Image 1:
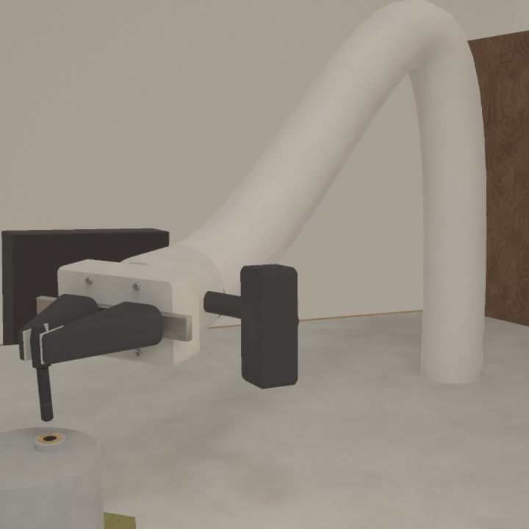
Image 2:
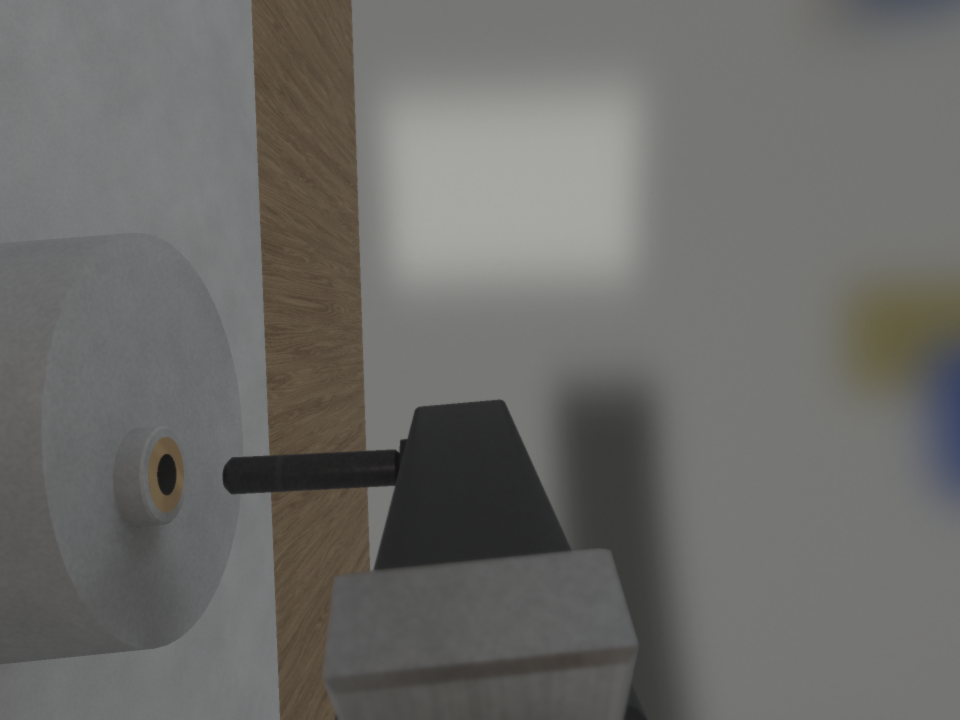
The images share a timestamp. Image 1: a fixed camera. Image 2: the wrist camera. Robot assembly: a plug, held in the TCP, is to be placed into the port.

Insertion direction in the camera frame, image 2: [-1.00, 0.09, -0.04]
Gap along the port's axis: 10 mm
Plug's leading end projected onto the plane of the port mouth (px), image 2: (168, 481)
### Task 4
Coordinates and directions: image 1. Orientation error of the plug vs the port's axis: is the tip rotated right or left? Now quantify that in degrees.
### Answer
Right, 2°
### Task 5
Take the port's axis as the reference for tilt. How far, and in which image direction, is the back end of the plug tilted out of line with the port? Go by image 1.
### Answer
2° to the left
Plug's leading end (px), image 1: (47, 420)
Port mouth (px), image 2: (166, 474)
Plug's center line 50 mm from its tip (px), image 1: (38, 328)
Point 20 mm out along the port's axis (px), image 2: (284, 463)
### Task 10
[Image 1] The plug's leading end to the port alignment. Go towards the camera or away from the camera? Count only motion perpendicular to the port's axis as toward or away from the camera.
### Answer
Towards
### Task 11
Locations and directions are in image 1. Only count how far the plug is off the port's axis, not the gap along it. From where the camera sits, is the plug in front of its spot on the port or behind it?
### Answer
behind
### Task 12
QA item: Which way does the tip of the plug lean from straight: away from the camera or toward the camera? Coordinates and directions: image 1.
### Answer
The tip leans 2° toward the camera.
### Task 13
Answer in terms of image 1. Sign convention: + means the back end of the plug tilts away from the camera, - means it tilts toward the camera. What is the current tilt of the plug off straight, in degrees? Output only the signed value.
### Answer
+2
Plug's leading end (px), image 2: (226, 476)
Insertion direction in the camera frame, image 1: [0.00, 0.98, 0.20]
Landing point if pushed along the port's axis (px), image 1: (48, 437)
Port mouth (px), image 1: (49, 438)
